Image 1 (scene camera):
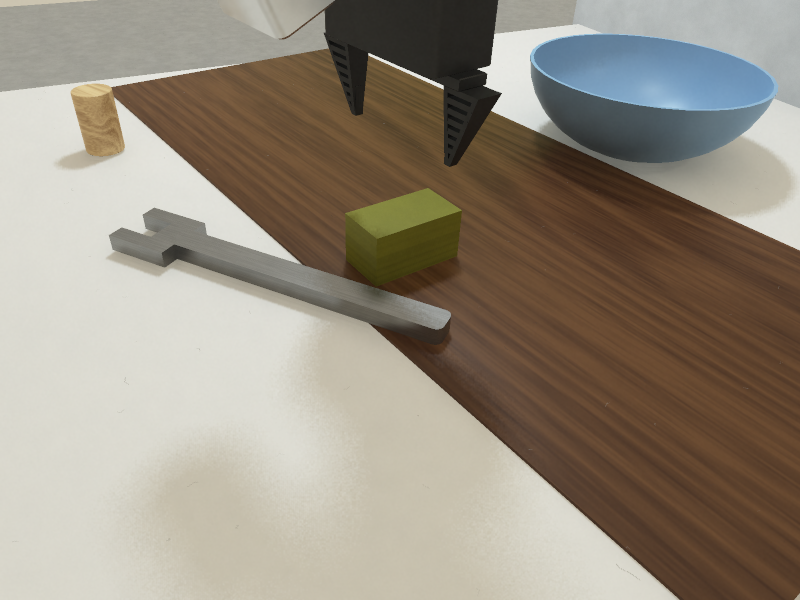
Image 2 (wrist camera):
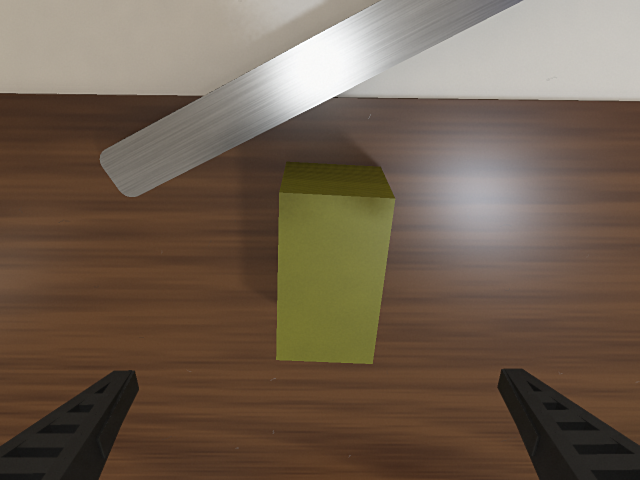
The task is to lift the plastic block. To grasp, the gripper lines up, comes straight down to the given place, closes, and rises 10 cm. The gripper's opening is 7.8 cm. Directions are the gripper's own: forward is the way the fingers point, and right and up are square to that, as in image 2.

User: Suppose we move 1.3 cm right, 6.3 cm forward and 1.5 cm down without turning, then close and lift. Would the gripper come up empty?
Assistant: No.

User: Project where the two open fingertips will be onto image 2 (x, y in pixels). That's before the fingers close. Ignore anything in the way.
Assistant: [244, 287] and [462, 286]

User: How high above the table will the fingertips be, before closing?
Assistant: 2.3 cm

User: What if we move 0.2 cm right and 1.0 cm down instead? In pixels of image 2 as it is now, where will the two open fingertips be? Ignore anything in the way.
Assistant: [155, 413] and [501, 411]
